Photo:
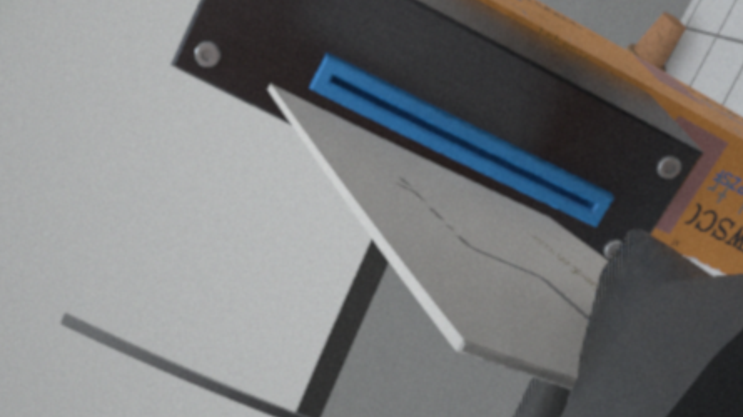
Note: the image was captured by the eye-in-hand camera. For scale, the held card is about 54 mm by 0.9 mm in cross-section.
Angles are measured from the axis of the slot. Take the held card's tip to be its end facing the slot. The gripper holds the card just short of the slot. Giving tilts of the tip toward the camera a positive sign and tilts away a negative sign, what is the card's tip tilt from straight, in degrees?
-3°

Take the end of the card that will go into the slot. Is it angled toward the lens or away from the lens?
Away from the lens

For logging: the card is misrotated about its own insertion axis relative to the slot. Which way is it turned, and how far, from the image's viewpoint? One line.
clockwise 2 degrees

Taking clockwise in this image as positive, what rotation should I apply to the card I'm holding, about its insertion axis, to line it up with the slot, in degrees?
-2°

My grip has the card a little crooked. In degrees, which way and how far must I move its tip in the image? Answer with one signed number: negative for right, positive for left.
-16°

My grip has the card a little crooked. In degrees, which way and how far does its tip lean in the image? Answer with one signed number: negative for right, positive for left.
16°

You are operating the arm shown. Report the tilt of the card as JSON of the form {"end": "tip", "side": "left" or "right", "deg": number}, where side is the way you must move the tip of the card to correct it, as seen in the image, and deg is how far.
{"end": "tip", "side": "right", "deg": 16}

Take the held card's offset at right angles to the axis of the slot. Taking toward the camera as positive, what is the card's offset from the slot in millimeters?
5.5 mm

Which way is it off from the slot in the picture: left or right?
Left
